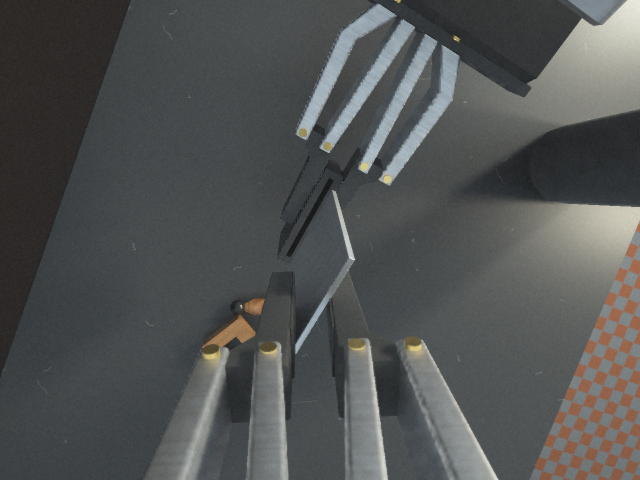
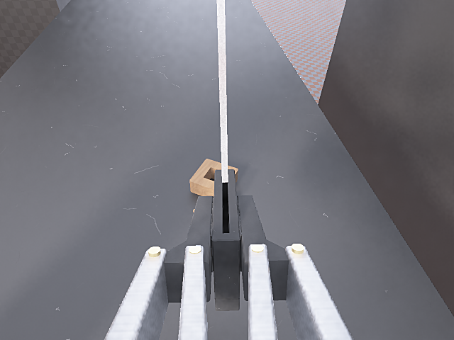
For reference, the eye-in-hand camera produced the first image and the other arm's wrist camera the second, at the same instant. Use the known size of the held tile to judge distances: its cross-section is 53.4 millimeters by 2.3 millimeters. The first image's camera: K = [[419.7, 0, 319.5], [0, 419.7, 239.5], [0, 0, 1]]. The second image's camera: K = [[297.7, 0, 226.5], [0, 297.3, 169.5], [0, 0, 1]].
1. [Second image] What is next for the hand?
It's lined up and straight, so guide it straight in.
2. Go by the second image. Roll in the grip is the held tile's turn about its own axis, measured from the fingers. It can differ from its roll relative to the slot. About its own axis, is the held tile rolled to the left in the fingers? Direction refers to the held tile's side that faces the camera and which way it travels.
yes
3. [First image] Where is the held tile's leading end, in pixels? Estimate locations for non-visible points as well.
(309, 233)
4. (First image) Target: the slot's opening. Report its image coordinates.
(309, 219)
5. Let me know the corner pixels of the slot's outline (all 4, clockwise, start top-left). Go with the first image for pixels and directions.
(329, 177), (334, 180), (290, 257), (285, 255)
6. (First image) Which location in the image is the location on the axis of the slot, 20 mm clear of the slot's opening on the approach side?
(309, 230)
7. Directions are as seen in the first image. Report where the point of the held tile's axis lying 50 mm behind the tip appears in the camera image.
(311, 275)
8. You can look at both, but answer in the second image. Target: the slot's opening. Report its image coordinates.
(225, 198)
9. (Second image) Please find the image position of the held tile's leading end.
(224, 153)
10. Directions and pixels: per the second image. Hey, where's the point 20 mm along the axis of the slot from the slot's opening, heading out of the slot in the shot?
(224, 162)
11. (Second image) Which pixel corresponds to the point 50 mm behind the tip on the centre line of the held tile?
(221, 36)
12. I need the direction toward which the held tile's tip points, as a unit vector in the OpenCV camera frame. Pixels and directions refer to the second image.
[0.02, 0.88, 0.47]
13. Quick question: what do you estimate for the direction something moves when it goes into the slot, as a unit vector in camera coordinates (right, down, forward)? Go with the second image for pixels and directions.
[0.01, 0.88, 0.47]
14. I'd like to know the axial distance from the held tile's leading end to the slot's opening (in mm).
24.6 mm
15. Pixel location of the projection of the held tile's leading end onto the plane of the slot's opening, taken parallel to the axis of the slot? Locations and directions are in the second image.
(225, 198)
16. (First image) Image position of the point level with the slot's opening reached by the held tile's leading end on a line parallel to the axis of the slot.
(309, 219)
